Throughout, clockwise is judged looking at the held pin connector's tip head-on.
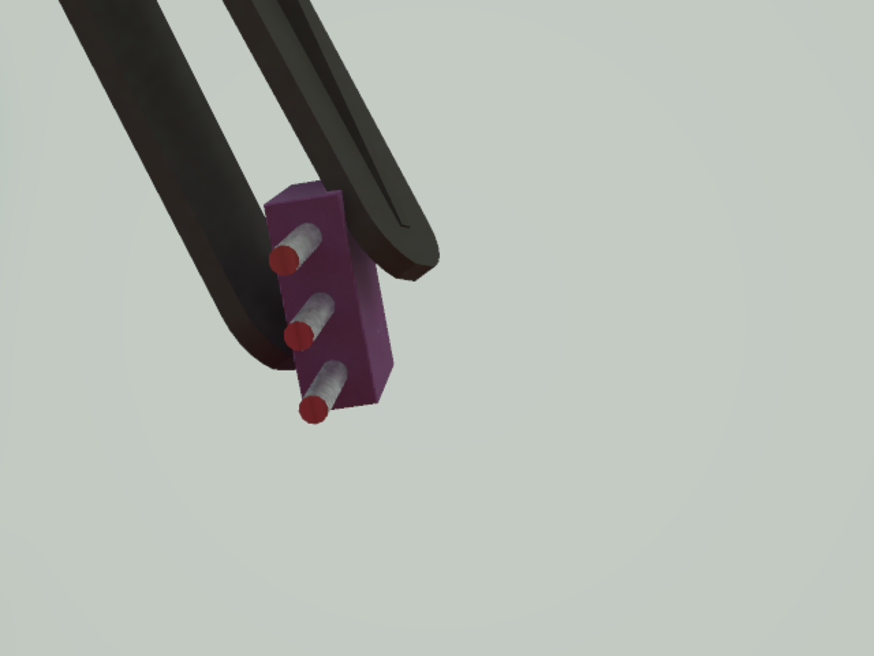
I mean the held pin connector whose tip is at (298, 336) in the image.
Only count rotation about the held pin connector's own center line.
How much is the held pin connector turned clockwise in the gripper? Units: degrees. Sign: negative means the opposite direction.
29
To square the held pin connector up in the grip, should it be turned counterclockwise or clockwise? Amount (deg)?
29° counterclockwise
